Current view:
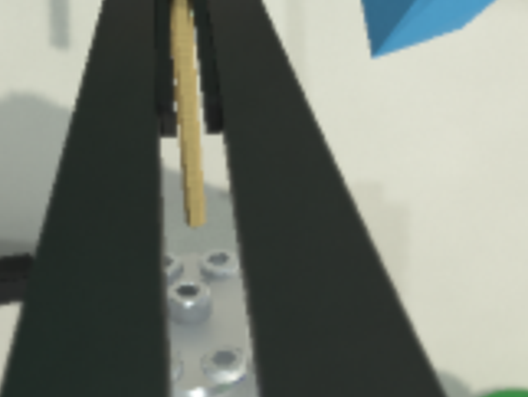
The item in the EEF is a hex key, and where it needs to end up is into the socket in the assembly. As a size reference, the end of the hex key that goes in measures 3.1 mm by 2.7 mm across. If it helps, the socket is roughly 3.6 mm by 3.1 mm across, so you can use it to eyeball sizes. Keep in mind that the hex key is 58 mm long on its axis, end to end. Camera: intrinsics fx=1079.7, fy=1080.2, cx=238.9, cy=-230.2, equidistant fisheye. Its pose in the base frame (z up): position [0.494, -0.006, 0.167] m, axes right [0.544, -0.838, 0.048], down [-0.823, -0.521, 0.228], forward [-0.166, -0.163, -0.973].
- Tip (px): (195,223)
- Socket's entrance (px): (187,290)
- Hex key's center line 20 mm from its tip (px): (187,107)
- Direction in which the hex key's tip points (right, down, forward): [0.04, 0.99, 0.16]
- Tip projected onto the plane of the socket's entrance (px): (201,283)
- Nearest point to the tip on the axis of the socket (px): (181,229)

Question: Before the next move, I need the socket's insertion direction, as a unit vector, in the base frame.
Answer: [-0.81, -0.59, 0.00]

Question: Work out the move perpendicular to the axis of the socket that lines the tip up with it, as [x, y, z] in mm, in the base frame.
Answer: [-1.2, 1.7, 1.4]

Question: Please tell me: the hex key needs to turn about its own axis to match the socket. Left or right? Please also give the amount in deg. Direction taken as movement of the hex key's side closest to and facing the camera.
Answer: Hard to tell from this view: somewhere between 23° left and 38° right. A closer look or another angle would help.

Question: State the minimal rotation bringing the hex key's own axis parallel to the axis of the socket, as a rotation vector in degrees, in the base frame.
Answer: [3, -3, 1]

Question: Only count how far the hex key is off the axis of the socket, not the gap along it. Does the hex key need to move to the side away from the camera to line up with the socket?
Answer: No

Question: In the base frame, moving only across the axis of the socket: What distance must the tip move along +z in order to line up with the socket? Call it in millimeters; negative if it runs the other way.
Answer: 1.4
